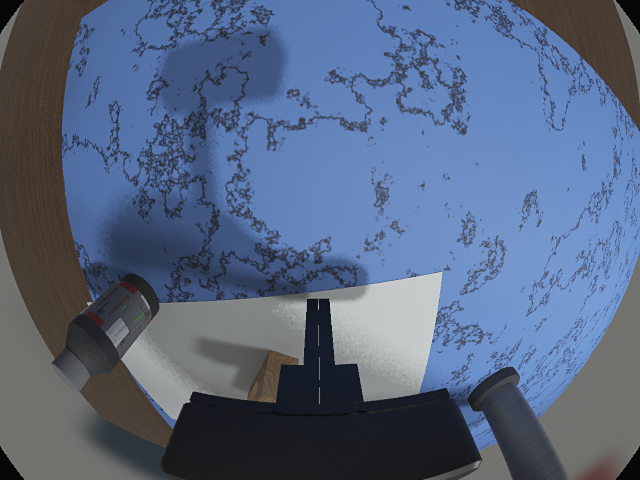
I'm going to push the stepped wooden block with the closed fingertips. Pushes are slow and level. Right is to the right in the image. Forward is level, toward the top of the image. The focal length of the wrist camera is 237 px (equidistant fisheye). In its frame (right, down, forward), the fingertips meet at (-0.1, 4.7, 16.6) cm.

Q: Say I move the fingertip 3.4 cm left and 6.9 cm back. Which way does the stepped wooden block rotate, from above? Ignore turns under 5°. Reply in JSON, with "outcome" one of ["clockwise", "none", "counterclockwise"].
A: {"outcome": "none"}

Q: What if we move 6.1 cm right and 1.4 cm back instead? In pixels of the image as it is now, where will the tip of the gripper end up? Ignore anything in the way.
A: (397, 316)
